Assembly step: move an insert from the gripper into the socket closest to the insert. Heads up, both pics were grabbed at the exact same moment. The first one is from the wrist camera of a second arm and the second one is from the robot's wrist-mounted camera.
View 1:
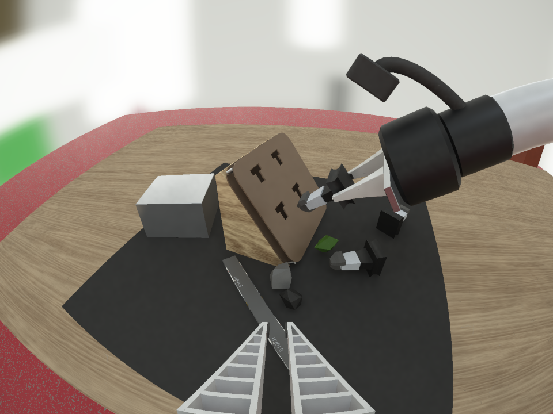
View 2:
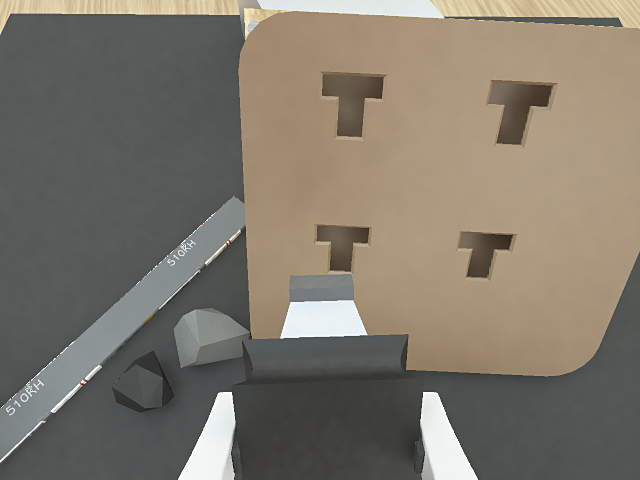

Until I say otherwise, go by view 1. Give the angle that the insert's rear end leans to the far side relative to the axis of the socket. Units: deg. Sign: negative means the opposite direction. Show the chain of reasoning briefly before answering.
If it were straight, the insert would be seen about 59° from end-on
It's seen about 60° from end-on
Its rear end leans 60 - 59 = 1° to the far side, so its leading end points to the near side
=> +1
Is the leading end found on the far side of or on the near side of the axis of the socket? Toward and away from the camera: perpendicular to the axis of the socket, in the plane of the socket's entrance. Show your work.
View 1: leading end at (299, 207), socket at (283, 211)
View 2: leading end at (320, 289), socket at (341, 250)
Let g be the gap along the axis, d the offset away from view 1's camera, and s the offset downward in view 1
s ≈ 1.4 mm
In view 1 it looks 19.2 mm out along the axis: 0.81 g + 0.58 d = 19.2
In view 2 it looks -7.0 mm across the axis (right is positive): 0.9 d - 0.43 s = -7.0
Solving: g = 28.8 mm, d = -7.1 mm
=> Near side
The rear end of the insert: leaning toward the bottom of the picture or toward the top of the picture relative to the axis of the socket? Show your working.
Leading end at (299, 207)
50 mm back along its center line: (338, 188)
If it were straight, that would be at (339, 192)
The difference has a component of 4.8 px toward the top of the picture
At about 0.99 px/mm, that's 4.8 / 0.99 = 4.8 mm
Its rear end leans asin(4.8 / 50) = 6° that way, so its leading end points toward the bottom of the picture
=> Up
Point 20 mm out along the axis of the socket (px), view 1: (296, 206)
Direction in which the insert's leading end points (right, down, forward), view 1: [-0.73, 0.38, 0.56]
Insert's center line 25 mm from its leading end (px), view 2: (323, 335)
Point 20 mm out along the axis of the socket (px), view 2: (342, 279)
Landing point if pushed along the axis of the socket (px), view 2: (323, 247)
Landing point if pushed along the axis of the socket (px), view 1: (280, 214)
